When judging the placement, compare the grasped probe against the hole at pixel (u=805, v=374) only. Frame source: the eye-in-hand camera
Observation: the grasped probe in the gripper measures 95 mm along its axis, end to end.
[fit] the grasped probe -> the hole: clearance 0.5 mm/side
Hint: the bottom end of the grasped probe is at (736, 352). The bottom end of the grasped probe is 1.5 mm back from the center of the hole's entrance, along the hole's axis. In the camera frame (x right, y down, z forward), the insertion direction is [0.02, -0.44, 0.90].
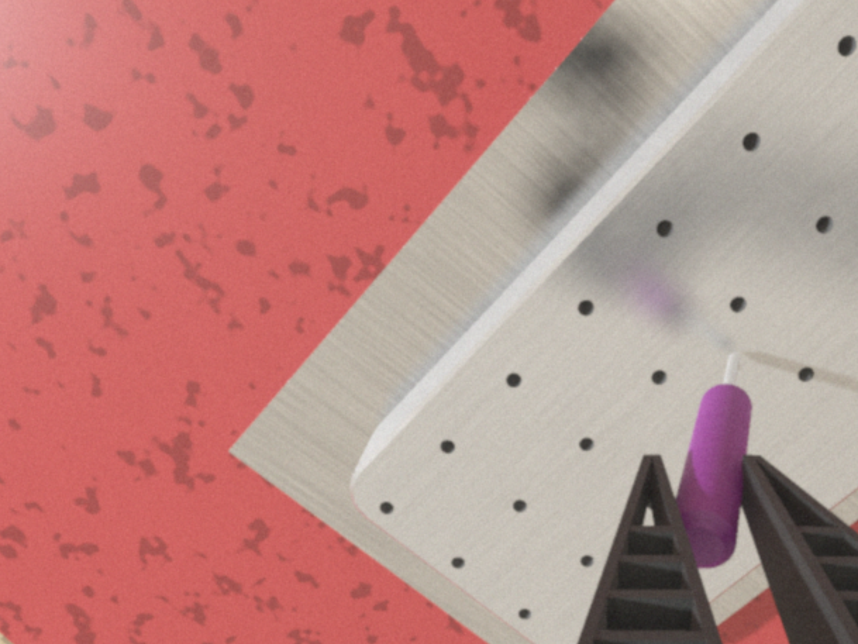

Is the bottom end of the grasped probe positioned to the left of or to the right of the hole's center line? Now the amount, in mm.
left, 20.0 mm
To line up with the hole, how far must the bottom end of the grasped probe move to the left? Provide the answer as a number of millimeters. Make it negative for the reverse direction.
-20.0
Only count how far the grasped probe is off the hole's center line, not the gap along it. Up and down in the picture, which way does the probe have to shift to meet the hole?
Down
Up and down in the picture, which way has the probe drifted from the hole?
Up
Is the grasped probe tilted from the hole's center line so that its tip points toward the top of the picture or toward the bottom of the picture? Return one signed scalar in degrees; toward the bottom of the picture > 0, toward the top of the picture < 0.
-1
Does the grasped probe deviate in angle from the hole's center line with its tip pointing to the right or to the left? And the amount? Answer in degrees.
right, 15 deg
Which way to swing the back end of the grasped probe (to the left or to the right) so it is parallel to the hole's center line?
right
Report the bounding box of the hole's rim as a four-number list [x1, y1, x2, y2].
[797, 367, 814, 381]
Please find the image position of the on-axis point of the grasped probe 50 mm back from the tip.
(721, 431)
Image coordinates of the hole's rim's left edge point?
(797, 374)
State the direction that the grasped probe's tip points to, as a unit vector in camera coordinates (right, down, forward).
[0.27, -0.44, 0.85]
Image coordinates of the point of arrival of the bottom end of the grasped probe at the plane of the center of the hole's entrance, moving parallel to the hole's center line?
(734, 350)
